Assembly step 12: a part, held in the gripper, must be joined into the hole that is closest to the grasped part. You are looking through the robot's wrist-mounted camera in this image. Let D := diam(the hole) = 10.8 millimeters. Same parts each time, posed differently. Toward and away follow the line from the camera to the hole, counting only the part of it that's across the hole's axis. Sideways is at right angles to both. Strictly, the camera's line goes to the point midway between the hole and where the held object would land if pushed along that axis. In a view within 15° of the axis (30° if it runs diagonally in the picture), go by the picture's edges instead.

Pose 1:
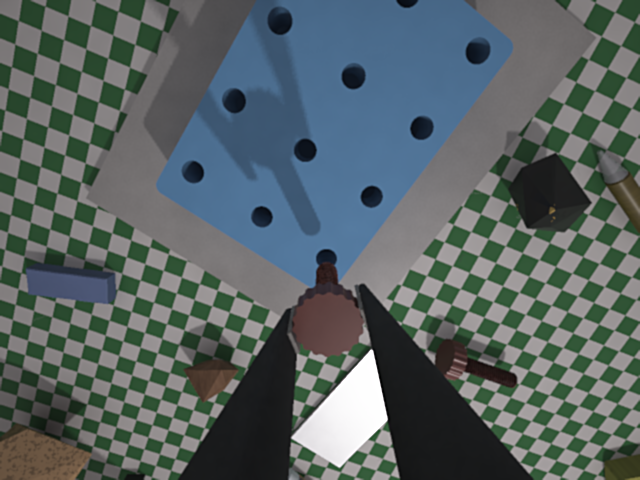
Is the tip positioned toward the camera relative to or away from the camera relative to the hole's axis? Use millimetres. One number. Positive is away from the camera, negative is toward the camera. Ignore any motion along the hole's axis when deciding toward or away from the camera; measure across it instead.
0.0
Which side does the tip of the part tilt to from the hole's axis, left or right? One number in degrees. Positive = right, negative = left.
0.0
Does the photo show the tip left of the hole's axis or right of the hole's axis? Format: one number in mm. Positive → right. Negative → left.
0.0
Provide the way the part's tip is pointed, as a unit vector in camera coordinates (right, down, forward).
[0.01, -0.28, 0.96]

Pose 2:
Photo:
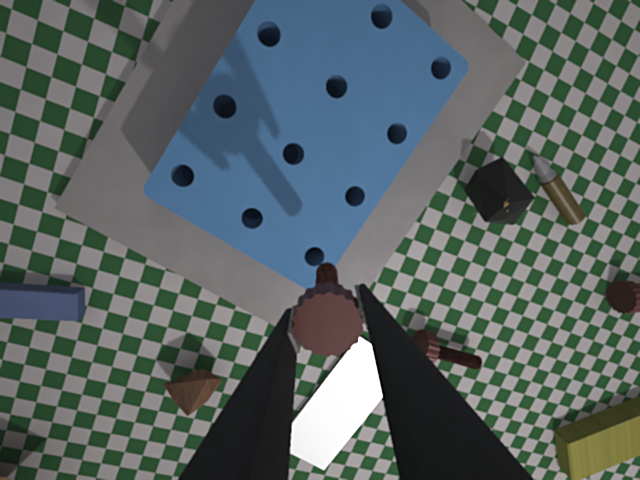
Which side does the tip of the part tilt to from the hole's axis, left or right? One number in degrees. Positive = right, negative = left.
+10.1
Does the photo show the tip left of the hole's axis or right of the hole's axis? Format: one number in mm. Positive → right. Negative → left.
+1.6
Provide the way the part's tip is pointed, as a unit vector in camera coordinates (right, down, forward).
[0.01, -0.28, 0.96]

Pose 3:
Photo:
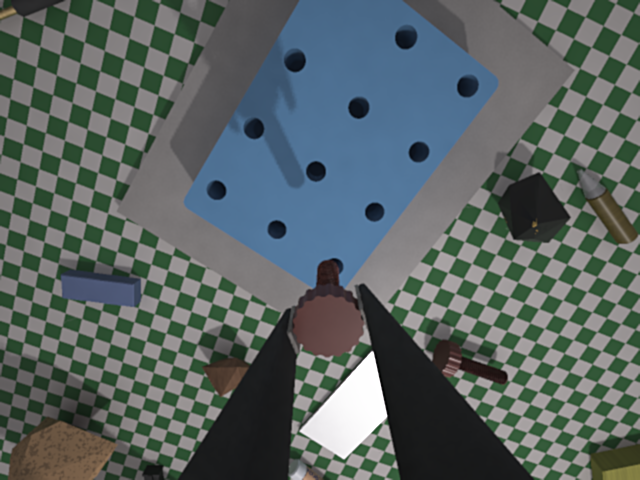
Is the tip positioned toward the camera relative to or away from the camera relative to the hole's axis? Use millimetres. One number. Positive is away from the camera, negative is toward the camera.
-12.9
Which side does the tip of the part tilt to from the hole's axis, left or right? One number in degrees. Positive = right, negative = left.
+0.4
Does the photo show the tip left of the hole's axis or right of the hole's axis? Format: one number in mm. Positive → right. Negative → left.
-3.3
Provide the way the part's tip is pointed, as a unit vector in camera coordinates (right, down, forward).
[0.01, -0.32, 0.95]

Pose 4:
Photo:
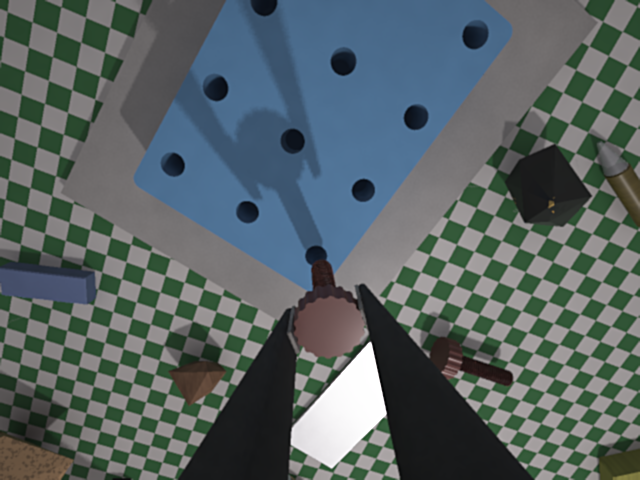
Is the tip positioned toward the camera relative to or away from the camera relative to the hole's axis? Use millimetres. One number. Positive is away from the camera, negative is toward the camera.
+2.7
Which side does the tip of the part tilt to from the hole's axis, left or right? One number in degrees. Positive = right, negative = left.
-2.2
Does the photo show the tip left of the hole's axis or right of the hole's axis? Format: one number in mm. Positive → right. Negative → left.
+2.5
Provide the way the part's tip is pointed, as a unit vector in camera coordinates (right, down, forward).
[-0.05, -0.33, 0.94]

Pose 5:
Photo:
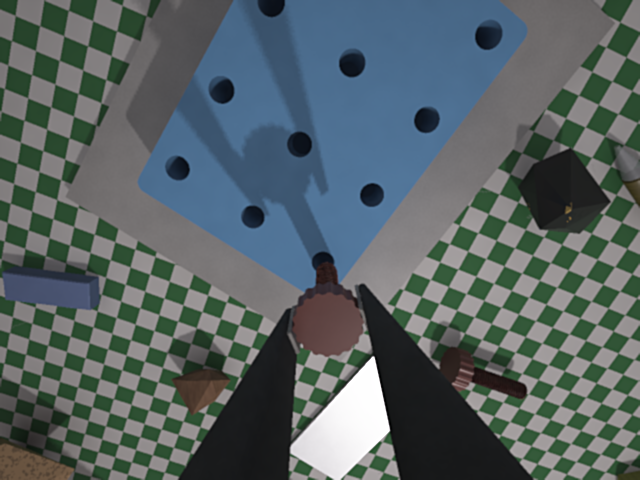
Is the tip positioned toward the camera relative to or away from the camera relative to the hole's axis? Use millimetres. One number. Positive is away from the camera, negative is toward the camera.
+3.1
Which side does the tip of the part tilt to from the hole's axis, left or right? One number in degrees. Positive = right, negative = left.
0.0
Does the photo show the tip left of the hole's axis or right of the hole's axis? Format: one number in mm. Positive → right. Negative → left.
+1.6
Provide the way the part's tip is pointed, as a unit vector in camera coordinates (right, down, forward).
[0.01, -0.28, 0.96]

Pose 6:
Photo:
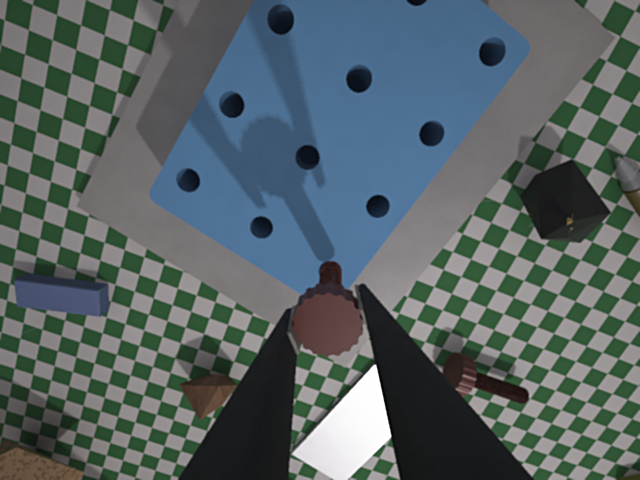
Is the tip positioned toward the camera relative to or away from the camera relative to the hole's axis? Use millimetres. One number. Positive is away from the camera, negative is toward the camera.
-3.2
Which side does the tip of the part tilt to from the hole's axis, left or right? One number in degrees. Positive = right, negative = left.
+2.7
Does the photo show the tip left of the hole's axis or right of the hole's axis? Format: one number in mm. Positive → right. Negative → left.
+0.8
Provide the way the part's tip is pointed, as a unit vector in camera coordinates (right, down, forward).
[0.05, -0.29, 0.95]

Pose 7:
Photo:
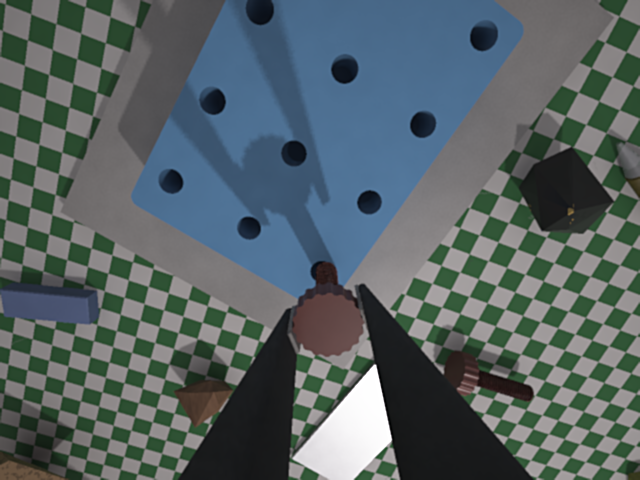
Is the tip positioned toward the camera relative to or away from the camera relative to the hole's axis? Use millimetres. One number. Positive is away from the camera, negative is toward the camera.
-0.4
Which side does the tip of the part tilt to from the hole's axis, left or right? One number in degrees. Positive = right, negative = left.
0.0
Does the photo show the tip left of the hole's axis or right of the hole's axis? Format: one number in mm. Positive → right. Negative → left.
+2.2
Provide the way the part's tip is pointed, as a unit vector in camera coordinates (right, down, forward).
[0.01, -0.29, 0.96]

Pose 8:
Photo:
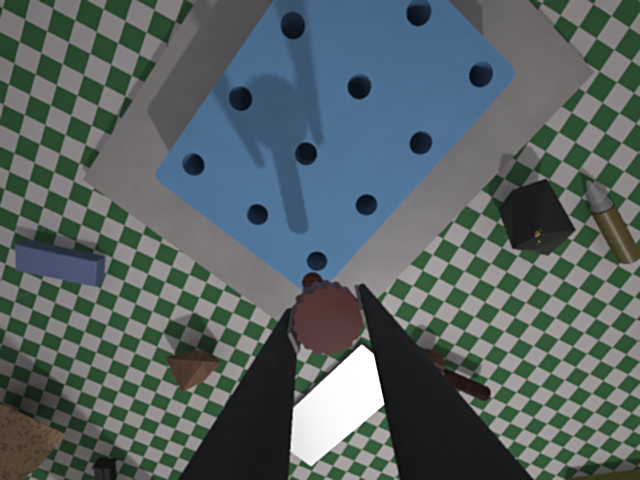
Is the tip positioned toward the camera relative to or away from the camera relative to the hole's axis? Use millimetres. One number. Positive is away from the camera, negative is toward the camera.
+2.4
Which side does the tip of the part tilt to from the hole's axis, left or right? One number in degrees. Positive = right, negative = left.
-7.7
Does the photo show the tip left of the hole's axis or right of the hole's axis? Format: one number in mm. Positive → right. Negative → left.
-1.7
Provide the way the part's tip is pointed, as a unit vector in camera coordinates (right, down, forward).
[-0.13, -0.16, 0.98]
